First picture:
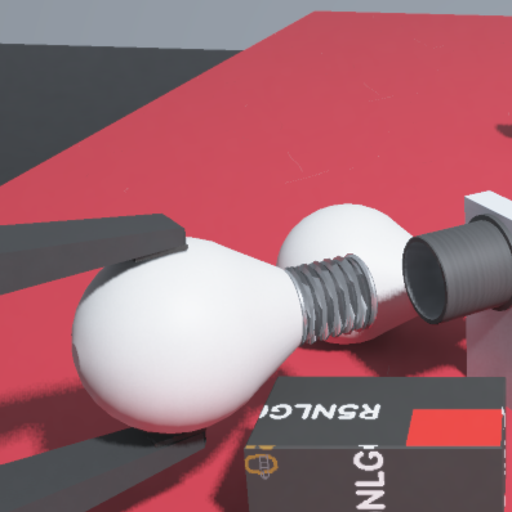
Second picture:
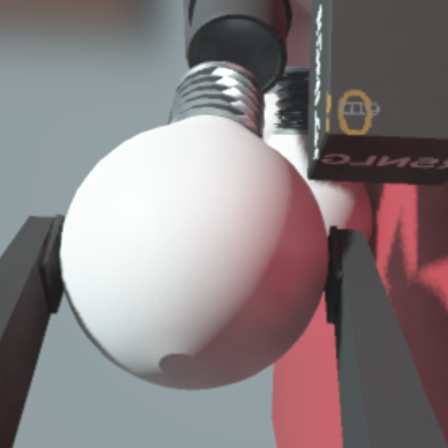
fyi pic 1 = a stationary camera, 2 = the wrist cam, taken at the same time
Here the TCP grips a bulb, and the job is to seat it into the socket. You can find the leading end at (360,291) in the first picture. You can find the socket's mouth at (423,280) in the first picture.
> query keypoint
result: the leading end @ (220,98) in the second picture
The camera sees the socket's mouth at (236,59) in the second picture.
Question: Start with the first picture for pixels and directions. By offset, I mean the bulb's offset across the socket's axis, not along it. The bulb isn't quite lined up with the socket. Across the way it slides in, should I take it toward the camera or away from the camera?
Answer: away
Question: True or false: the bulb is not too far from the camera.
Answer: True
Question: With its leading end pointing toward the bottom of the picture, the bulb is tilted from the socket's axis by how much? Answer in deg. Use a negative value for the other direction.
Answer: +2
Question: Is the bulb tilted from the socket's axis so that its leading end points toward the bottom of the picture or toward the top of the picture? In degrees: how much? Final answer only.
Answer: 2 degrees down
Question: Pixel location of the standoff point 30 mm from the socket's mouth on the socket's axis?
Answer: (344,302)
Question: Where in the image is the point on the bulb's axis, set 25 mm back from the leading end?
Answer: (288,308)
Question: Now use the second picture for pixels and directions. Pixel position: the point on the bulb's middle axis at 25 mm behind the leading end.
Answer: (212,154)
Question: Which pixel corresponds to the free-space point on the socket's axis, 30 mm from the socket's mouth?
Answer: (232,116)
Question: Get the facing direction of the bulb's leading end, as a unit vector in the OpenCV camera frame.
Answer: [0.03, -0.69, 0.73]
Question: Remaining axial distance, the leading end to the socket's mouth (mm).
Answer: 25.1 mm
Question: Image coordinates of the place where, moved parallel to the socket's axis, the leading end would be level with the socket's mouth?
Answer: (225,52)
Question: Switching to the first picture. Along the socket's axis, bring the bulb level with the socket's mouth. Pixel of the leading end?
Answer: (427,273)
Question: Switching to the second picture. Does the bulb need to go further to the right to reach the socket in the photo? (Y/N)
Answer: Y
